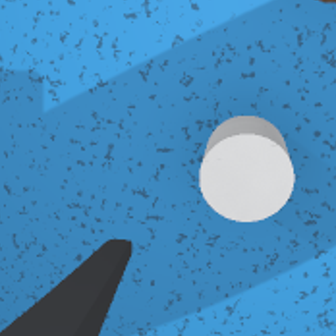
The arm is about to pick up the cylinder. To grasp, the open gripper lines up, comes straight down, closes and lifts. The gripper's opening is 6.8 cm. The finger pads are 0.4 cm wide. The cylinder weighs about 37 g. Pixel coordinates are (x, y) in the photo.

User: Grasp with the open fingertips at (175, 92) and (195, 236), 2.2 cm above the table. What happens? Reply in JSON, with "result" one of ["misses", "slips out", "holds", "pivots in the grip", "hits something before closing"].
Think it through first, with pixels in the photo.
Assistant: Way in: clear.
Between the pads: nothing. They close 0.5 cm to the side of it.
Answer: {"result": "misses"}
